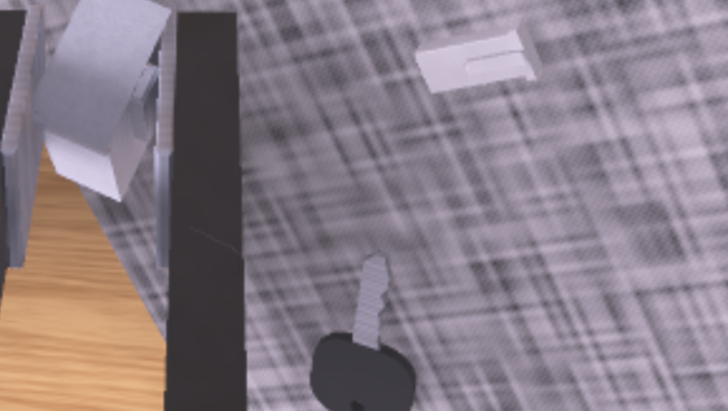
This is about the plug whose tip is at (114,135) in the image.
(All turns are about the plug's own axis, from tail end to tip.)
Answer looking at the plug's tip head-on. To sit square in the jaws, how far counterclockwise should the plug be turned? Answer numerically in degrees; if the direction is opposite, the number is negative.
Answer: -24
